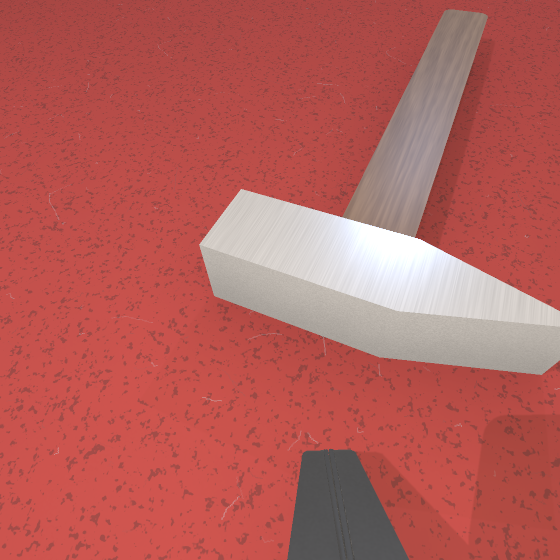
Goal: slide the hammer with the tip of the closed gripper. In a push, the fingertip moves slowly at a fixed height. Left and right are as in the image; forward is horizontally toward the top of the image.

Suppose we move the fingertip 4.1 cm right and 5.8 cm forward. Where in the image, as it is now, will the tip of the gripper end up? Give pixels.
(433, 280)

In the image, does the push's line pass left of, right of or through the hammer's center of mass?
Right of it

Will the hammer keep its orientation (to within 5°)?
No.
